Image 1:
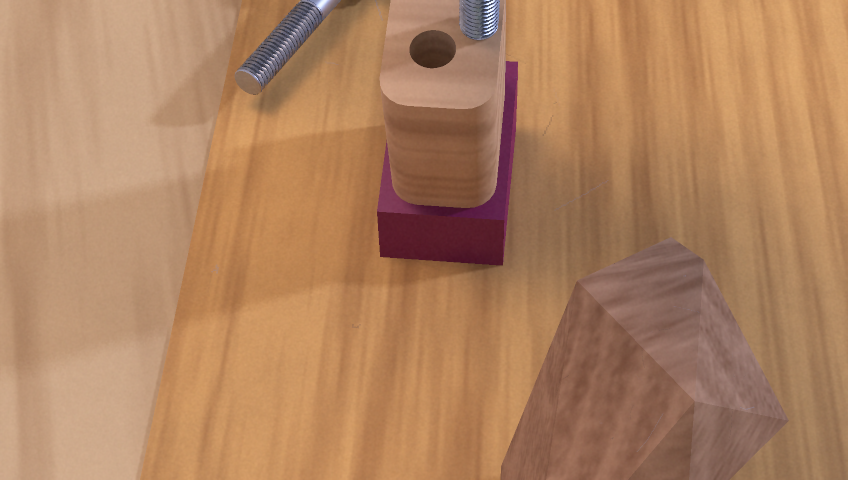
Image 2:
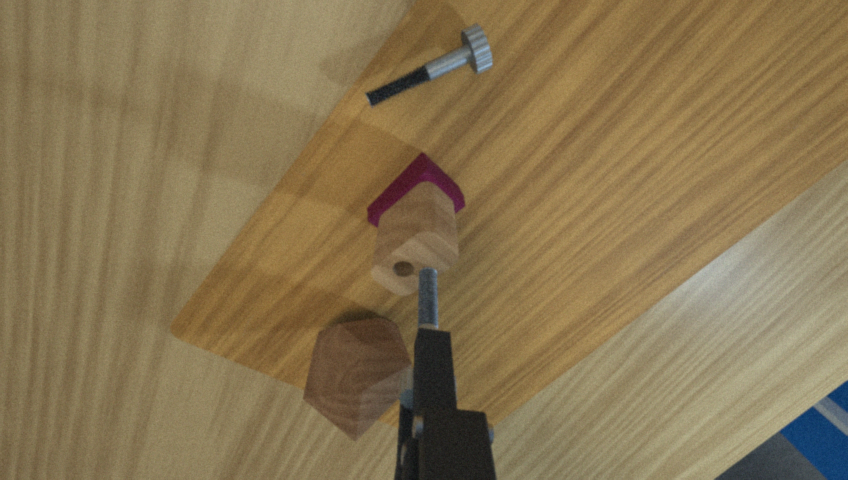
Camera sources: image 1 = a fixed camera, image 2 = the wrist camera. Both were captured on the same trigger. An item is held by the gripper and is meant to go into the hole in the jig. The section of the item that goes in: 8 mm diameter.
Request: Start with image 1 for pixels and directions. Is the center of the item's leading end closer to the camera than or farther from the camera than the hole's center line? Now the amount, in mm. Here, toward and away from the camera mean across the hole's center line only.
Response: farther, 5.2 mm
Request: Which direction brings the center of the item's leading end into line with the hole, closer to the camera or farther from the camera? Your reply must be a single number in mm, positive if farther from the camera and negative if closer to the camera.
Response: -5.2
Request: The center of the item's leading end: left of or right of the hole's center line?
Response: right
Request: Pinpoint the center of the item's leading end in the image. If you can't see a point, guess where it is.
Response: (478, 25)
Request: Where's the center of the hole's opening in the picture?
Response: (432, 49)
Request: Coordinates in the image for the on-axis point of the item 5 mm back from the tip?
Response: (479, 10)
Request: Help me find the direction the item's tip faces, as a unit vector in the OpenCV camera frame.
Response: [0.02, 0.44, 0.90]
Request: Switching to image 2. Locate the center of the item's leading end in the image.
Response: (427, 272)
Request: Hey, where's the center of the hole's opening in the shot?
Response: (403, 269)
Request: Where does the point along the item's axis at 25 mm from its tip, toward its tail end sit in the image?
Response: (427, 320)
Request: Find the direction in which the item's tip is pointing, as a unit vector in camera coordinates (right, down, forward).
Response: [0.01, -0.67, 0.74]
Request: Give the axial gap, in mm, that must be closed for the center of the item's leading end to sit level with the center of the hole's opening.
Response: 0.3 mm
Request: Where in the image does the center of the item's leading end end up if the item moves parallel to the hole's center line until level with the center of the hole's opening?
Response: (427, 272)
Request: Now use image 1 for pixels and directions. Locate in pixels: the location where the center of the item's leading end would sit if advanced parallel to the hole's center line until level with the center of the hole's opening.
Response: (478, 26)
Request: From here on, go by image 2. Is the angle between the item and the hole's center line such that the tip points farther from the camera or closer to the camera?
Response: closer
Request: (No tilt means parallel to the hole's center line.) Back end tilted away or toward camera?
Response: away
